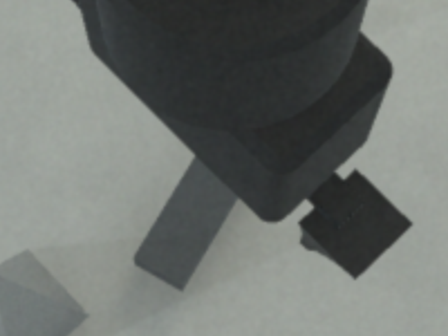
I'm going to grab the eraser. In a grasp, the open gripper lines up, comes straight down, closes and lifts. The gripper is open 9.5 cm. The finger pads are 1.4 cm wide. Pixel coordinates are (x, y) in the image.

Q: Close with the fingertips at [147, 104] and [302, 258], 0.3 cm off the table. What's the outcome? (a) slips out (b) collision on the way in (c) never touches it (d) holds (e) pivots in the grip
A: d
